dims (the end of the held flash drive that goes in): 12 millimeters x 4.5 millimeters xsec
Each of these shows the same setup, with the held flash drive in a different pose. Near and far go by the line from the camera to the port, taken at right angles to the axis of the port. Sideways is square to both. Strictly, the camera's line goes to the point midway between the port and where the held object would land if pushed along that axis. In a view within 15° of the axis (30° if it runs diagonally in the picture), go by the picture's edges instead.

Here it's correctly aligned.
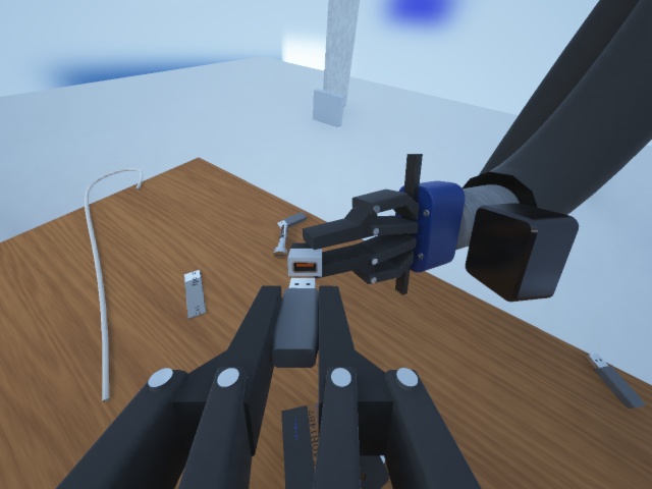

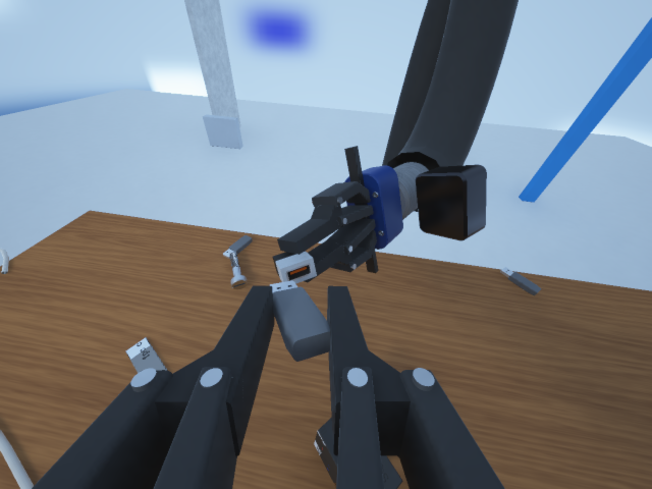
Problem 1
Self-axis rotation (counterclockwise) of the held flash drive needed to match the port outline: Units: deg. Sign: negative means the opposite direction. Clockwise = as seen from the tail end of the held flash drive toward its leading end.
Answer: 11
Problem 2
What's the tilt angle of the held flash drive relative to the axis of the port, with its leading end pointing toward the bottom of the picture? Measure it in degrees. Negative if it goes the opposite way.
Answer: 0
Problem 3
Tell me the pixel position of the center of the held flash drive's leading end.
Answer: [281, 286]
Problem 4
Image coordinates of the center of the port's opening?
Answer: [299, 272]
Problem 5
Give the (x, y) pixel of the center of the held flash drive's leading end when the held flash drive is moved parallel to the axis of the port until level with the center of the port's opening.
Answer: [277, 278]

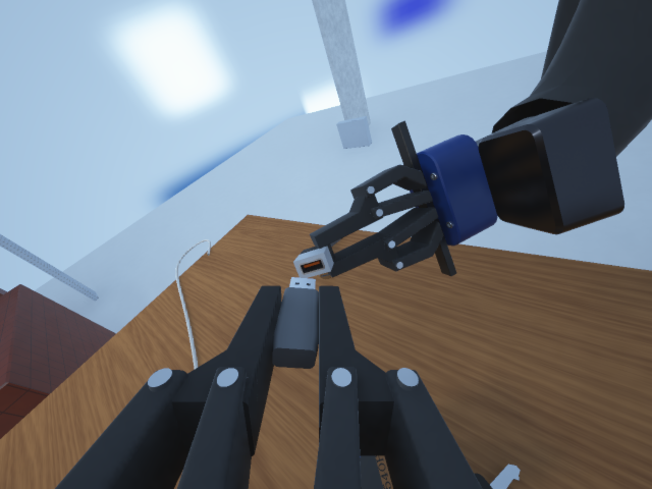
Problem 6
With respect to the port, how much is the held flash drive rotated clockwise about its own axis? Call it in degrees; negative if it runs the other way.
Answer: 27
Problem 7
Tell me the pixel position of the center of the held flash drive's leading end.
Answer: [303, 281]
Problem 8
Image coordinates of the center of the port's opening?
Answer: [311, 266]
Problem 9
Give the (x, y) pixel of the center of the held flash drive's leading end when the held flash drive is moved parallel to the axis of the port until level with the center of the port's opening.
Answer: [310, 268]

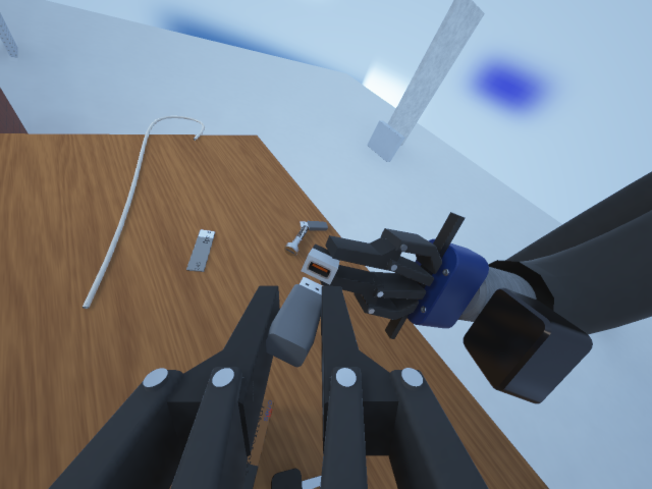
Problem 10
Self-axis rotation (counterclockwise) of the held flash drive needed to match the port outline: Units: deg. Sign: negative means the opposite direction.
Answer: 0
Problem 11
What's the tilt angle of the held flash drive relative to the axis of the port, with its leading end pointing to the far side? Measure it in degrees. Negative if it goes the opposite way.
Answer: 0
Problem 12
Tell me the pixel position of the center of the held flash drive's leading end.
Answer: [312, 285]
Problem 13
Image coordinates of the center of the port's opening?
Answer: [319, 269]
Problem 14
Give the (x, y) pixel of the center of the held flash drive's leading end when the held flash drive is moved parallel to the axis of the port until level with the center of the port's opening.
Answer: [319, 269]

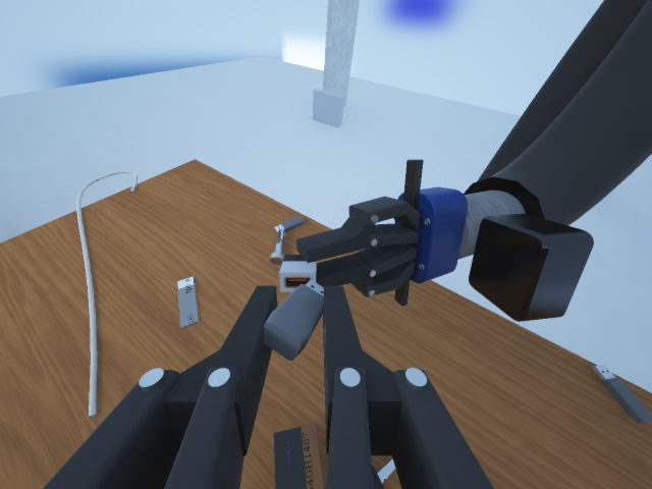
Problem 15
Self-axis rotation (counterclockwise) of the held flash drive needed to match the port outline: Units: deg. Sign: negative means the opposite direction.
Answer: 25
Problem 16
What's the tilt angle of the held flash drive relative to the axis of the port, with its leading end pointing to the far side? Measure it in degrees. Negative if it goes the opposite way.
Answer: 10
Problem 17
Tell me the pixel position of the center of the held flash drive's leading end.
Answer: [318, 289]
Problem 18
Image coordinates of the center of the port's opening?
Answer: [297, 282]
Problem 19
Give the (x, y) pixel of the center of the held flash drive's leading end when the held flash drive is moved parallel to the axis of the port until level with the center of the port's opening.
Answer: [318, 282]

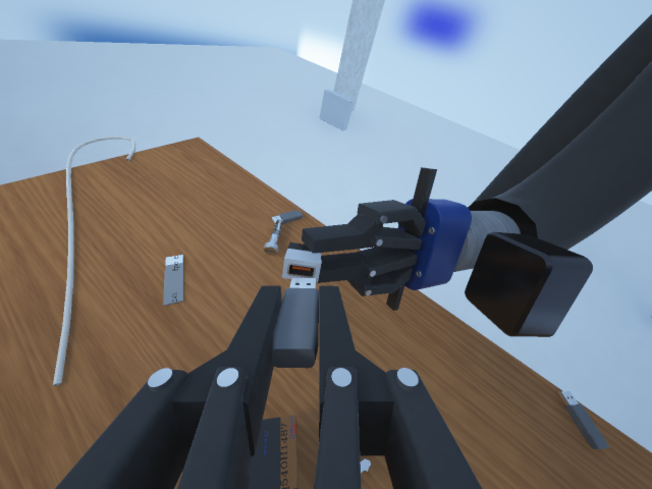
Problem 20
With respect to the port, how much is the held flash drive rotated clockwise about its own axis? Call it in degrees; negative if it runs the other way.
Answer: -9
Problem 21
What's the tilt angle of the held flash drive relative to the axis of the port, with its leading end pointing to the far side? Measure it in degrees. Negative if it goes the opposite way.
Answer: 0
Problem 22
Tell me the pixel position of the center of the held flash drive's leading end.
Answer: [304, 281]
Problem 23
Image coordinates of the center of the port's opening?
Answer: [301, 270]
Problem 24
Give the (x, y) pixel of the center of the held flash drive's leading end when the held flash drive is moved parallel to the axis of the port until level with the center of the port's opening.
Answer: [304, 275]

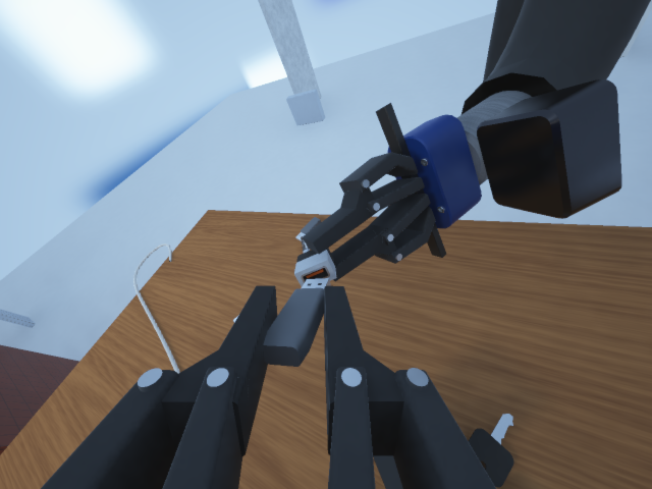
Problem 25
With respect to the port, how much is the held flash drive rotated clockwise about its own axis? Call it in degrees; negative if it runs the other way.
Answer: 13
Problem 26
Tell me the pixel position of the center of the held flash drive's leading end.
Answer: [318, 282]
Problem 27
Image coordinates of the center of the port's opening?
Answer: [315, 276]
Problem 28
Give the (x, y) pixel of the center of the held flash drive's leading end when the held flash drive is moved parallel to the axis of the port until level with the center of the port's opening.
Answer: [318, 276]

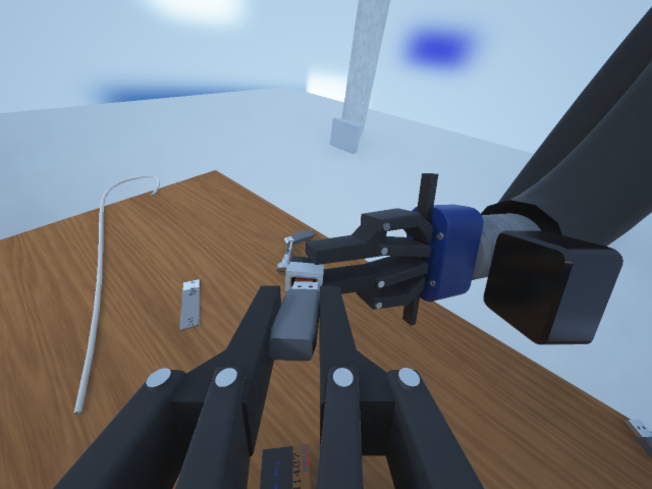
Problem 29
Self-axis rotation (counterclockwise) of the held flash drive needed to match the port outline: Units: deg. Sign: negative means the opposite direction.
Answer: -4
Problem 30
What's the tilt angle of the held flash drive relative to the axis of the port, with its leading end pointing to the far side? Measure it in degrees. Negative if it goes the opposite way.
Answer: 1
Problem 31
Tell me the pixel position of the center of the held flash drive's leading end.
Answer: [306, 285]
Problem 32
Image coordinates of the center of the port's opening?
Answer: [303, 282]
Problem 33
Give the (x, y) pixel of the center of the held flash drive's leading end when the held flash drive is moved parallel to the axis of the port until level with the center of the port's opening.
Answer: [307, 283]
